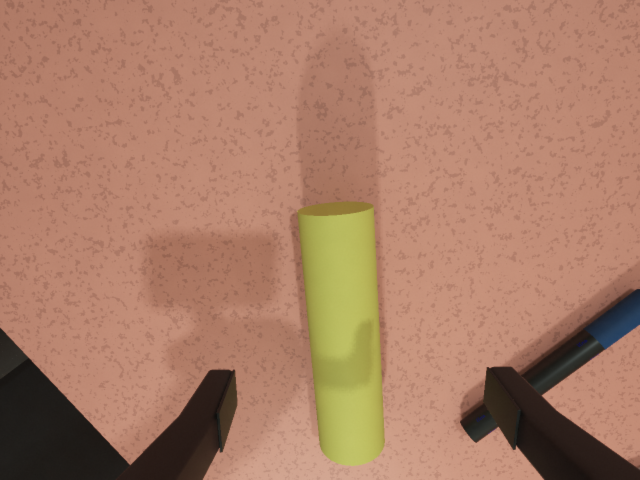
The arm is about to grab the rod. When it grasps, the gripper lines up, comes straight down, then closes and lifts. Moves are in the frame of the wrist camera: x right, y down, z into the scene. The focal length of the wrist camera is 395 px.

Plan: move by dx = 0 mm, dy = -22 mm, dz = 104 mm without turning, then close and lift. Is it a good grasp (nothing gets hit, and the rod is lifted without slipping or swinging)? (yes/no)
no
